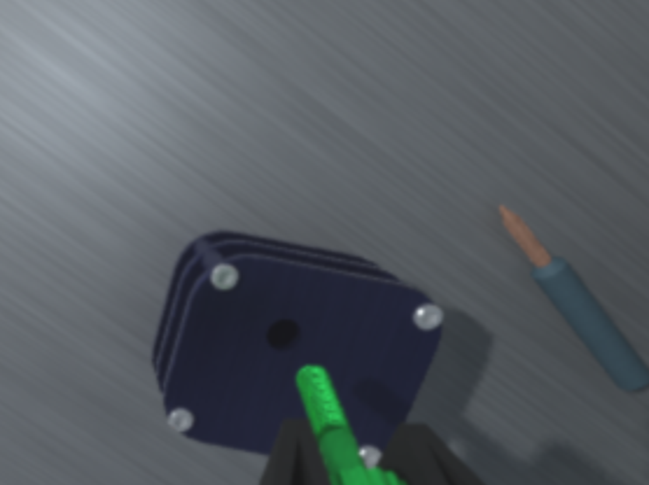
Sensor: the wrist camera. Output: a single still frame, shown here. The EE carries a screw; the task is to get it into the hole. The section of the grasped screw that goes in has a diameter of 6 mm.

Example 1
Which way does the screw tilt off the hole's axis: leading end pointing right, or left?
right
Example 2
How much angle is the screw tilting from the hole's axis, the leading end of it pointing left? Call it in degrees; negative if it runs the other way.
-5.2
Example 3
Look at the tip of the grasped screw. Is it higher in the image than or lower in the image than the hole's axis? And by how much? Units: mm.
1.7 mm lower
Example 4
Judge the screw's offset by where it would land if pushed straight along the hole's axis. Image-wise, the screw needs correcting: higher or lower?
Higher
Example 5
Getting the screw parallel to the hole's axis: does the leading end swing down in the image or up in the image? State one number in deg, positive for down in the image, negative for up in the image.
8.4
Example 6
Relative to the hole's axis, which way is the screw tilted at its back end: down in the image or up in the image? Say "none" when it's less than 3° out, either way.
down
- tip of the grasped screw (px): [312, 377]
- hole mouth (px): [284, 335]
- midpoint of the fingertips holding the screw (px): [337, 454]
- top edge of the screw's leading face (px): [314, 365]
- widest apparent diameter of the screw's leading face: 32 px
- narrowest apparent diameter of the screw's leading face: 24 px
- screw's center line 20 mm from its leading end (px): [335, 439]
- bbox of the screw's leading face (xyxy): [296, 365, 327, 389]
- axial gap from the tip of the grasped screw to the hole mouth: 19.2 mm
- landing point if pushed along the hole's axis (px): [284, 342]
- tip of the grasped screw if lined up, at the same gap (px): [311, 369]
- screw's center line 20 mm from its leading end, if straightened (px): [350, 426]
